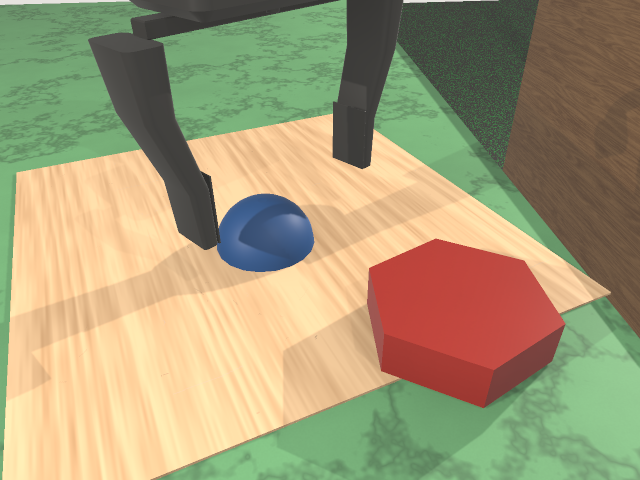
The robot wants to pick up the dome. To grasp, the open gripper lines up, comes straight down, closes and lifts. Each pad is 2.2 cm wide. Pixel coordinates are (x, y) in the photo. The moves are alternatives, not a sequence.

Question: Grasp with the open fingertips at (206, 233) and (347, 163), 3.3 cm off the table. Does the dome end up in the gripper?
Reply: No

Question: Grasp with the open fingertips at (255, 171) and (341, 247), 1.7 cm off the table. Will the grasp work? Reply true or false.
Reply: false

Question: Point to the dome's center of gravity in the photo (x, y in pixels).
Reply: (264, 226)
